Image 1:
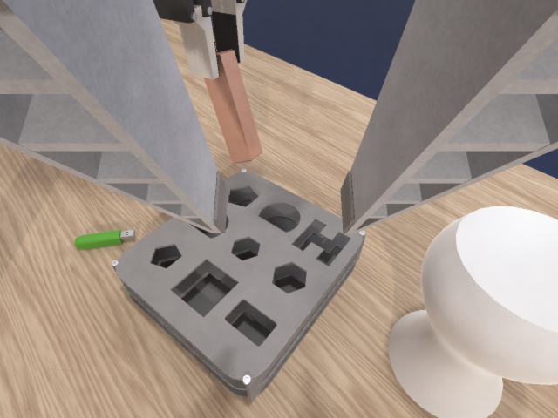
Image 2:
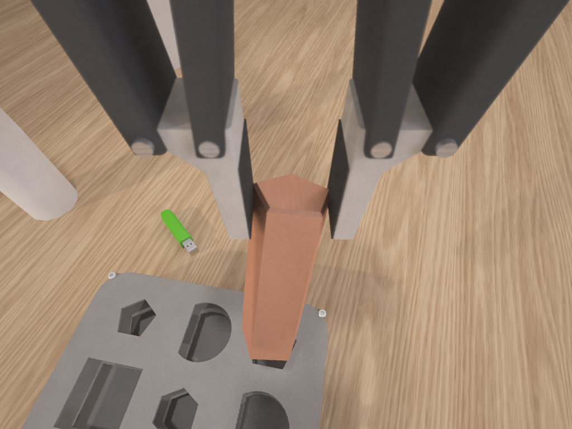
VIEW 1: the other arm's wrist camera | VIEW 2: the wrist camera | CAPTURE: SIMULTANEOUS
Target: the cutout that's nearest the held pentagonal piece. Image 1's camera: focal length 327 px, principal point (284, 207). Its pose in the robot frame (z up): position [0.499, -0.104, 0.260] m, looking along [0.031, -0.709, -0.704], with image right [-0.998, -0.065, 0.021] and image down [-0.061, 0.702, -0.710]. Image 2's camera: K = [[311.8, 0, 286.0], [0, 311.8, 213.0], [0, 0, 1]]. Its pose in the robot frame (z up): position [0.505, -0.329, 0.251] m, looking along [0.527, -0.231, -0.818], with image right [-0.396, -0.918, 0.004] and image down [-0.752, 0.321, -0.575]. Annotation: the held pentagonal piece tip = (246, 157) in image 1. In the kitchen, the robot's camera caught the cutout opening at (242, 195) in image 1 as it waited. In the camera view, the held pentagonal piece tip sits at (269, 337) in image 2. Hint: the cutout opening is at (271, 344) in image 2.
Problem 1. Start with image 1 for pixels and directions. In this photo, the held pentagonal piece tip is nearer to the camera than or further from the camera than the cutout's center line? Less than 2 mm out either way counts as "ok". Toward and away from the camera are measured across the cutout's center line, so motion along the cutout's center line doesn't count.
nearer
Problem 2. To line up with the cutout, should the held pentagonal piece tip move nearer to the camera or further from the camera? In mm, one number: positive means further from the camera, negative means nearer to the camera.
+4
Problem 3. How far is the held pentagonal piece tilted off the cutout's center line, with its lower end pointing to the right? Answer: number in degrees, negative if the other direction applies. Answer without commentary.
+12
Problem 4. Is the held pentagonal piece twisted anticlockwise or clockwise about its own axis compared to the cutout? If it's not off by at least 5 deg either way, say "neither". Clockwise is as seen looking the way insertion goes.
anticlockwise
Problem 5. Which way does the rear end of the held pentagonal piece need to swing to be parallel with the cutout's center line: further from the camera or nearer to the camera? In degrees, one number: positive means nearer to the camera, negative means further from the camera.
+18
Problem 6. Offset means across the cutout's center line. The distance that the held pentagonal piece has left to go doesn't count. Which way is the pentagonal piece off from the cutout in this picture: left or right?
right
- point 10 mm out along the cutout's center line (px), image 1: (241, 188)
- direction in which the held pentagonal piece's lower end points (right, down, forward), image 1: [0.23, 0.85, 0.47]
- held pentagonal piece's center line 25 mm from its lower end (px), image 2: (275, 305)
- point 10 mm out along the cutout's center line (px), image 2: (271, 340)
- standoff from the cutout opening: 49 mm
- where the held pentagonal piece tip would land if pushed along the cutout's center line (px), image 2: (272, 357)
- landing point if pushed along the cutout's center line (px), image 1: (249, 197)
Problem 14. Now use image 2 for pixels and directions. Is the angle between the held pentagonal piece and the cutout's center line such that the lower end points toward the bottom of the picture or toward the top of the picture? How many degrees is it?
20 deg down
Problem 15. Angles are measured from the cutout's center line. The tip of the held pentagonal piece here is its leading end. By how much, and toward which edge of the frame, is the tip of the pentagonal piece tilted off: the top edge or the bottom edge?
20° toward the bottom edge
